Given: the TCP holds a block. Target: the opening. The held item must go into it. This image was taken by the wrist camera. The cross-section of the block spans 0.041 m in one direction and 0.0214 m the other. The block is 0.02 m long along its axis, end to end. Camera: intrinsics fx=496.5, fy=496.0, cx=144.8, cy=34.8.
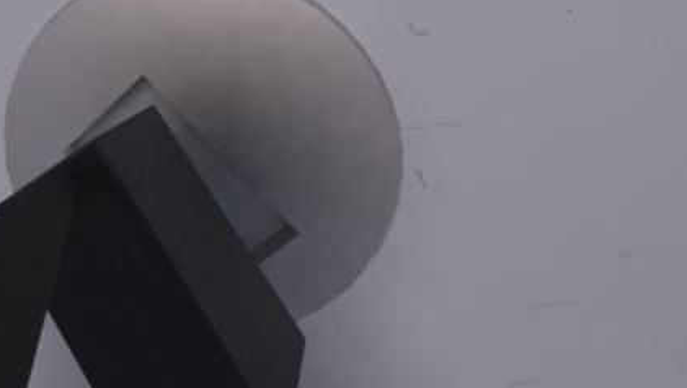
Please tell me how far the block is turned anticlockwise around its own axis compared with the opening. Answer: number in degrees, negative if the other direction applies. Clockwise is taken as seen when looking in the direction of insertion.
-8
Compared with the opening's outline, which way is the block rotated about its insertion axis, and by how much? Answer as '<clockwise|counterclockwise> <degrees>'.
clockwise 8
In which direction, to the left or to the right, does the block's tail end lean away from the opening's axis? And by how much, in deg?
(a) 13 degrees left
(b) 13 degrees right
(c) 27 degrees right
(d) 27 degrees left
a
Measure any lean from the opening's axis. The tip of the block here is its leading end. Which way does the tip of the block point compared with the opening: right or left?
Right
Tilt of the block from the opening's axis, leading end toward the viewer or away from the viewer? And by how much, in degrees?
1 degree away
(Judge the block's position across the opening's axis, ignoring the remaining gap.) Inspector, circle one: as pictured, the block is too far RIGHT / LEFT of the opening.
Right
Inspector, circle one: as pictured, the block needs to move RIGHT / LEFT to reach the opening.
Left
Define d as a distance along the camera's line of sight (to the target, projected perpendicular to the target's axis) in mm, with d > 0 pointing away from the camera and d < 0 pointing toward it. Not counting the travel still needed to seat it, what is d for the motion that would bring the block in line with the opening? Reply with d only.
4.1
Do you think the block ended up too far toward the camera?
Yes
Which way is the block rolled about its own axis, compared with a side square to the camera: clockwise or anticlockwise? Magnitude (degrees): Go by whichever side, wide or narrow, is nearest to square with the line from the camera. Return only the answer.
21 degrees clockwise
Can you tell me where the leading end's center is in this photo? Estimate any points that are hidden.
[175, 242]
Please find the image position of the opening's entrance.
[176, 191]
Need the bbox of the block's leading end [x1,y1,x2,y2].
[69, 107, 300, 374]
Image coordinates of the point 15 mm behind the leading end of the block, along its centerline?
[137, 294]
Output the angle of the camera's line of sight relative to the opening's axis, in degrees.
29
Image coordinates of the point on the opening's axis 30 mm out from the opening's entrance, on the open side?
[149, 285]
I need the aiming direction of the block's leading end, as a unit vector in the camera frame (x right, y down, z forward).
[0.40, -0.09, 0.91]
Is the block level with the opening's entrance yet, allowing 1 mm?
No
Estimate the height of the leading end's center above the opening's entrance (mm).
23.3
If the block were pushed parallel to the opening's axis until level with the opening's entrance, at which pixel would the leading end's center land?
[191, 177]
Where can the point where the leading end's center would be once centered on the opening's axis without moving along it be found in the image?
[156, 259]
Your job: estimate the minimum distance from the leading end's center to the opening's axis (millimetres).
4.6
